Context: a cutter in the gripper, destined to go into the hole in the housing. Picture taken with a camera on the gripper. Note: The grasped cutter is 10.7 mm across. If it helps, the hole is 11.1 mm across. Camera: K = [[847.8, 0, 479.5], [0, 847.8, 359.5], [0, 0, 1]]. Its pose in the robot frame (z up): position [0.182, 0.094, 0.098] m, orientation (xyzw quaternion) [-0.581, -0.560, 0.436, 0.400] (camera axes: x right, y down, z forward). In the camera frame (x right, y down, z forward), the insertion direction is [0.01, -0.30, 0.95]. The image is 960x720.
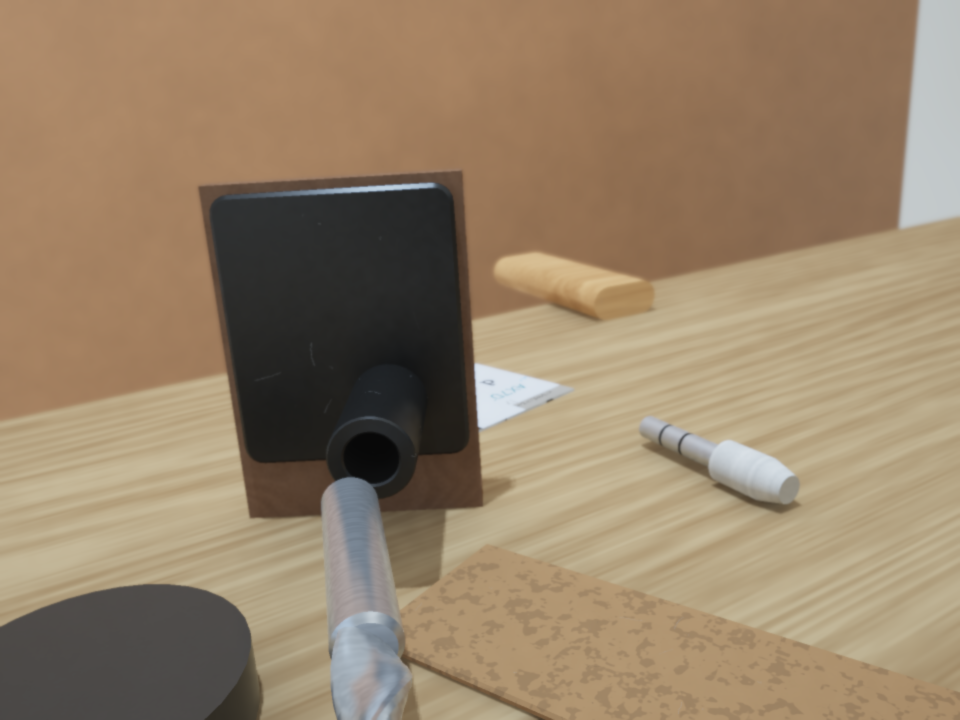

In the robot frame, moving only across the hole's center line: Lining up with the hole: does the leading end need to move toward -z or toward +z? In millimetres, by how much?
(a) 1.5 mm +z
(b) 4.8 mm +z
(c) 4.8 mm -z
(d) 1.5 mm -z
b
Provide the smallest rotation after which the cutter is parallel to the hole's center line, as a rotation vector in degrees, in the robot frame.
[0, 0, -12]
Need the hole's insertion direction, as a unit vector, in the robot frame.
[-1.00, 0.00, 0.00]
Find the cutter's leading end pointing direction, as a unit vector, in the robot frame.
[-0.98, -0.21, 0.00]
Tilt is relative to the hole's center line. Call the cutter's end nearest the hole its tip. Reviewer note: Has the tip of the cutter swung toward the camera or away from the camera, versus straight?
The tip has swung 4° away from the camera.
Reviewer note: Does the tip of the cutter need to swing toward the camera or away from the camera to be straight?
The tip needs to swing 4° toward the camera.
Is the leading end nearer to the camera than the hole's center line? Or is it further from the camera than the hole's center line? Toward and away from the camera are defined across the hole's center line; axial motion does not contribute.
further
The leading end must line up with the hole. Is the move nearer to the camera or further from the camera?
nearer
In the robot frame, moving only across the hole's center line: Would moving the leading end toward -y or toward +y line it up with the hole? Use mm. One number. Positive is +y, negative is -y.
+3.6
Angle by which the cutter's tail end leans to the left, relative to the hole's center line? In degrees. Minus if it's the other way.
-11
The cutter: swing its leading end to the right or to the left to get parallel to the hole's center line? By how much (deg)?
11° right
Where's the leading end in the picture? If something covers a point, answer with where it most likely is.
(349, 500)
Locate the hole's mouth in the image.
(371, 459)
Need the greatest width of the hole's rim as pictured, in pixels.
56
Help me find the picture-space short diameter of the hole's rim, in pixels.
51
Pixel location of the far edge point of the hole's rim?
(363, 483)
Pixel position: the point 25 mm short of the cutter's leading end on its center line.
(357, 569)
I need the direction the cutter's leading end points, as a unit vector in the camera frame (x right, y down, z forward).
[-0.20, -0.29, 0.94]
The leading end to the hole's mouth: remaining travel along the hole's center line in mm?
8.0 mm
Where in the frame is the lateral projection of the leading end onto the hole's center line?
(365, 477)
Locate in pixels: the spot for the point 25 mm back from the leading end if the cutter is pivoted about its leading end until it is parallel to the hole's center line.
(325, 571)
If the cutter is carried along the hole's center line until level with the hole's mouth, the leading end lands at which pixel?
(355, 482)
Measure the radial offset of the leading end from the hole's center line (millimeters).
6.0
